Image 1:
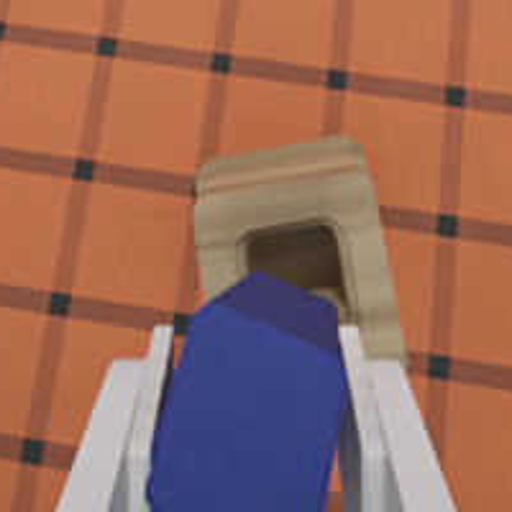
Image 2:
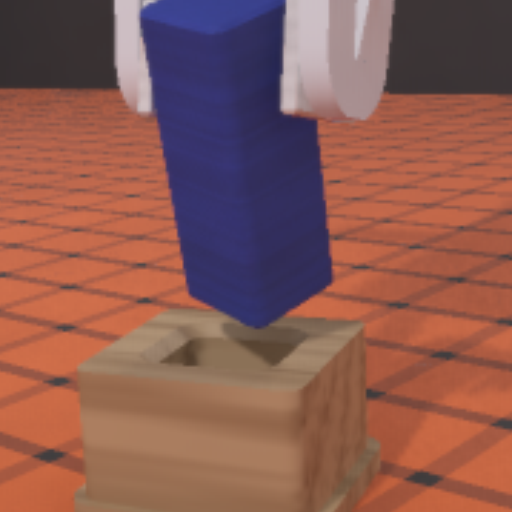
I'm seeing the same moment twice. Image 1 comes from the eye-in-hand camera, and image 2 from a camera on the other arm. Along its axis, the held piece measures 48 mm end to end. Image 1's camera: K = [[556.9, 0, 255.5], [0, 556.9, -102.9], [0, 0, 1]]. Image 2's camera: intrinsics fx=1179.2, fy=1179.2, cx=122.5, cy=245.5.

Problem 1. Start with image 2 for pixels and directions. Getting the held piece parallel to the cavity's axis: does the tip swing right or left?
Left

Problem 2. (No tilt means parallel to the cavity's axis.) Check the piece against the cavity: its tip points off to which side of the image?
Right

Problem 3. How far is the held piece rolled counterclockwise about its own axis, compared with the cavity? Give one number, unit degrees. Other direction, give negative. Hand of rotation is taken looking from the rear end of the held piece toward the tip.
-27

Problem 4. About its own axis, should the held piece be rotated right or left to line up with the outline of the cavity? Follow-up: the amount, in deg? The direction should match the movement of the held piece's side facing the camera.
Right, 27 degrees

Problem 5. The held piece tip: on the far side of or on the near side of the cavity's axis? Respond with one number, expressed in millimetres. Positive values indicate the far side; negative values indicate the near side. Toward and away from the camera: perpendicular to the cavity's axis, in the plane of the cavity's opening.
2.7

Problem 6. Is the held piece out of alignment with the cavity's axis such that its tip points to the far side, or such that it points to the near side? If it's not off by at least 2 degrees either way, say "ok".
Far side

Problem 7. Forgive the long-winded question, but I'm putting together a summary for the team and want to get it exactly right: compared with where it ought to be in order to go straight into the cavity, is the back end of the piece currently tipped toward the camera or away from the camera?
Toward

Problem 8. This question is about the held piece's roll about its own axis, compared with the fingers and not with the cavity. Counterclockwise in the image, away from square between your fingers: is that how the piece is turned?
No

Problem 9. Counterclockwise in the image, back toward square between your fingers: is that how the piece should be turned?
Yes
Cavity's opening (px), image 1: (297, 286)
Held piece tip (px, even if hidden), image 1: (279, 342)
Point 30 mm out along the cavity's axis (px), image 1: (309, 391)
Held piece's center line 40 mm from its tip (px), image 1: (254, 409)
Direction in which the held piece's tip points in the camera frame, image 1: [0.11, 0.50, 0.86]
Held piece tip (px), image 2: (260, 289)
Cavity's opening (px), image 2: (225, 344)
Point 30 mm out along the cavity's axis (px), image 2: (215, 154)
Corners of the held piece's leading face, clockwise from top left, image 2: (188, 295), (261, 251), (333, 283), (259, 331)
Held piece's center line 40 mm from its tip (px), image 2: (226, 51)
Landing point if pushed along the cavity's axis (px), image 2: (262, 338)
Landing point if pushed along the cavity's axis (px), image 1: (278, 318)

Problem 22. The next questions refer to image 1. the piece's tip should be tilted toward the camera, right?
yes
